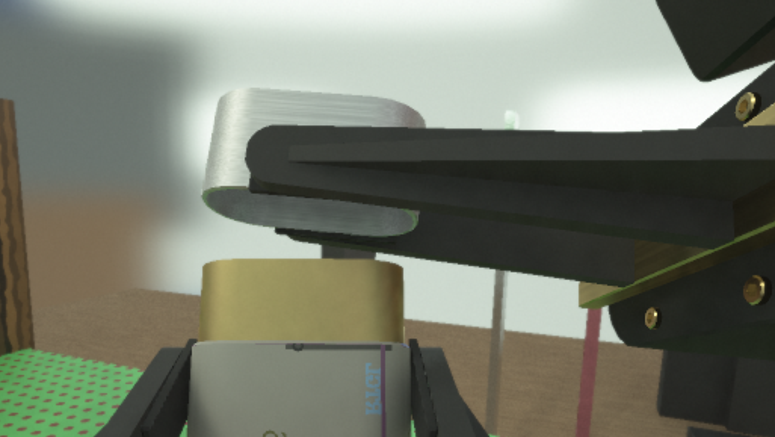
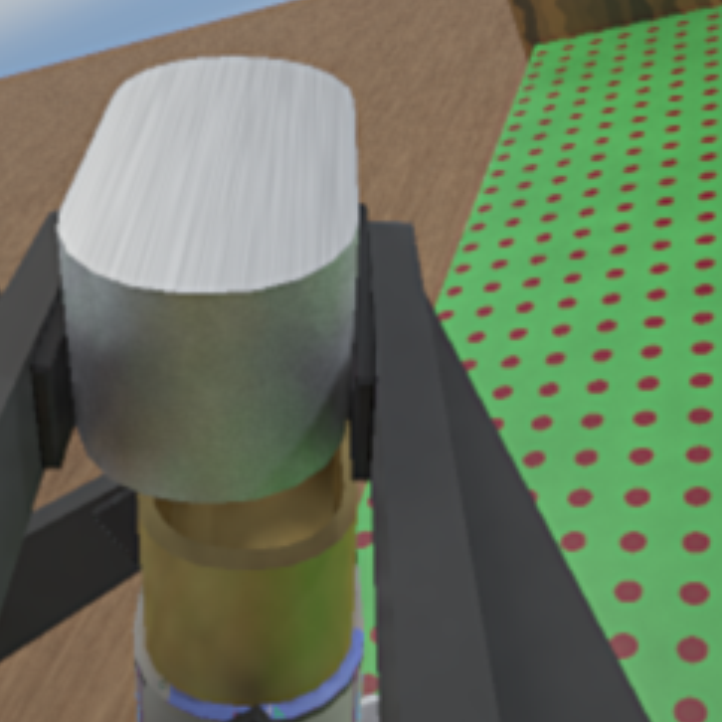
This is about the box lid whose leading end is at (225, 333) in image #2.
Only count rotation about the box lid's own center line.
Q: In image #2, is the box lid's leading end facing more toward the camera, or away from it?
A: Away
